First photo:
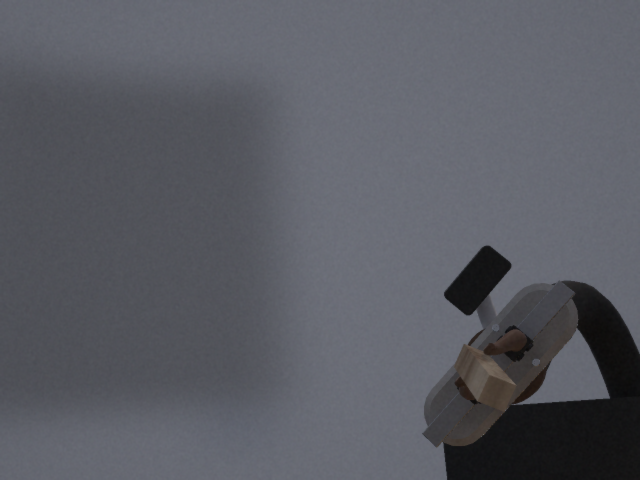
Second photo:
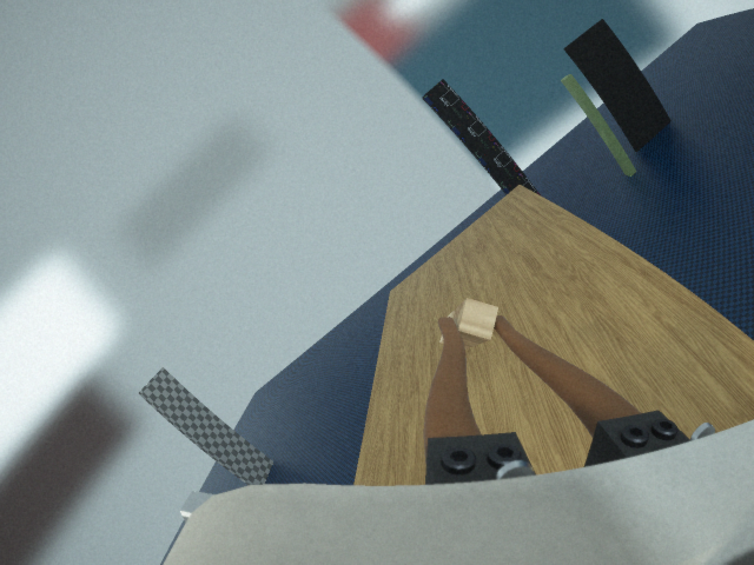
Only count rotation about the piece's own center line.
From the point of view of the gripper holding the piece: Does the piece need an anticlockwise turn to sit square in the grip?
Yes

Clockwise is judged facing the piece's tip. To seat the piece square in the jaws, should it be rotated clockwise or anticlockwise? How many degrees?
17 deg clockwise

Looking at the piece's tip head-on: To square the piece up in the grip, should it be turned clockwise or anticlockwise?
Clockwise
